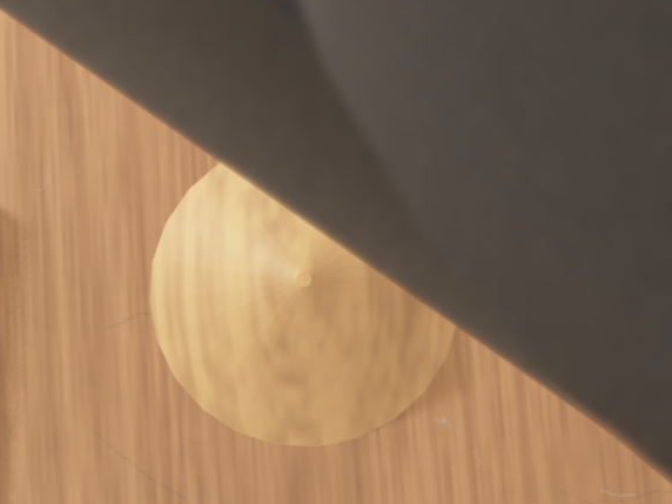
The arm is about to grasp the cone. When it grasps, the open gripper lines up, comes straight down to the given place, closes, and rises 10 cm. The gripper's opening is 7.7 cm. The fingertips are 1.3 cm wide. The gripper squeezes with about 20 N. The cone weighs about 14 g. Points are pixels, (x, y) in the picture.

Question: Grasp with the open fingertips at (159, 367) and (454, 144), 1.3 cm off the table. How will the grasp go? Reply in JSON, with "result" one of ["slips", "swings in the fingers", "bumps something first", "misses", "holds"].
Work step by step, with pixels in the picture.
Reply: Way in: clear.
The fingers overlap it by 0.6 cm from their tips.
They meet a corner or a slope.
That's too steep for friction to hold.
Answer: {"result": "slips"}
